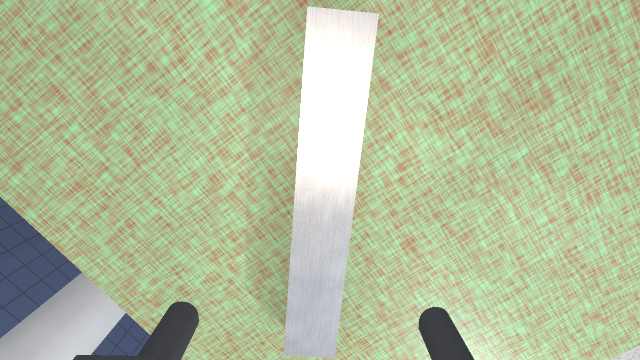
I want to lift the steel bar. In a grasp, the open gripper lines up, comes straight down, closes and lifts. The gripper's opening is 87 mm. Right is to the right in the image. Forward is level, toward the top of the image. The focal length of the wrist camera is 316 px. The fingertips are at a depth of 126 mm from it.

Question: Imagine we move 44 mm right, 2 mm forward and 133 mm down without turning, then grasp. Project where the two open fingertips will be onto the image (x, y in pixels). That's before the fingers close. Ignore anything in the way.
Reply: (314, 196) and (422, 199)

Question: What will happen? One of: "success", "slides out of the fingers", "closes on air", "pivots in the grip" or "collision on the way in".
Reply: collision on the way in
